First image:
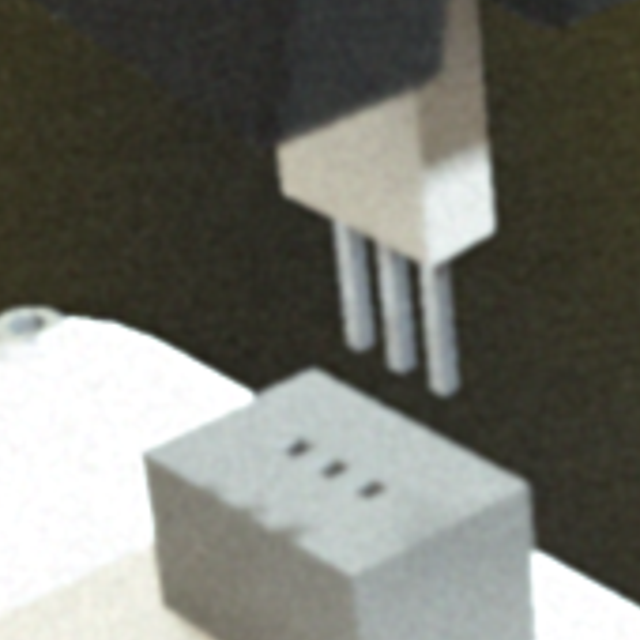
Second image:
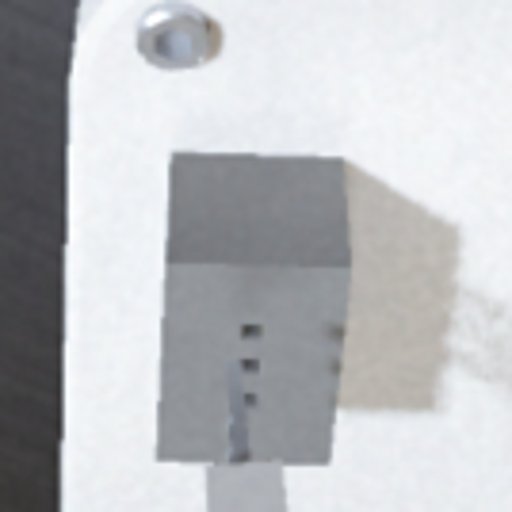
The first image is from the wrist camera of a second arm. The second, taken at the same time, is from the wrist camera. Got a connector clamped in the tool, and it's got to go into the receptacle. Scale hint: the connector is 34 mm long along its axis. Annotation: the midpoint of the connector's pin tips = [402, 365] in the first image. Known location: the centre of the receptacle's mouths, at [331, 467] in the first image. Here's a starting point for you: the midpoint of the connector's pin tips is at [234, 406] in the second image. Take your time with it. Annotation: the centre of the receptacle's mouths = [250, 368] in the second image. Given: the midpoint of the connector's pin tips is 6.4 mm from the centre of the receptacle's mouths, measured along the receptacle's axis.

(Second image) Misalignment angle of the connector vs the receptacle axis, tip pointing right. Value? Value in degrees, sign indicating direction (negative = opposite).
-3

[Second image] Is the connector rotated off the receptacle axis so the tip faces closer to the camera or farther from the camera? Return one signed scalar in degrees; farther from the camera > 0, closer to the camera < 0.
4

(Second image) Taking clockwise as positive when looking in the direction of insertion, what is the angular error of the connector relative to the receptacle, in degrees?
-4°

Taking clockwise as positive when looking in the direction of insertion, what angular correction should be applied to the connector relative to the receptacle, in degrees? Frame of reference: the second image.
4°

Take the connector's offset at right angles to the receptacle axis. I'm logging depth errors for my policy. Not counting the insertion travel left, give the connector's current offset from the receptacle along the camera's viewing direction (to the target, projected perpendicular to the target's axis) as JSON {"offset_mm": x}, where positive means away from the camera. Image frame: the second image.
{"offset_mm": -4}

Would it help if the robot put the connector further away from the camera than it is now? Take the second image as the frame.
Yes

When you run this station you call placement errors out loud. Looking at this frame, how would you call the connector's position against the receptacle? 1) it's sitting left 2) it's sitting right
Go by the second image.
1

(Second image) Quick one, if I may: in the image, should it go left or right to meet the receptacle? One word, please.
right
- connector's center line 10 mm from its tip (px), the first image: [382, 161]
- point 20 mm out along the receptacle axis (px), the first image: [284, 46]
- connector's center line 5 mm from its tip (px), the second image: [240, 487]
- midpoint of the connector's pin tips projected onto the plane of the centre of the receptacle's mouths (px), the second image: [234, 308]
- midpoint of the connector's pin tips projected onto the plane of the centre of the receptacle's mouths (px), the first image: [414, 493]
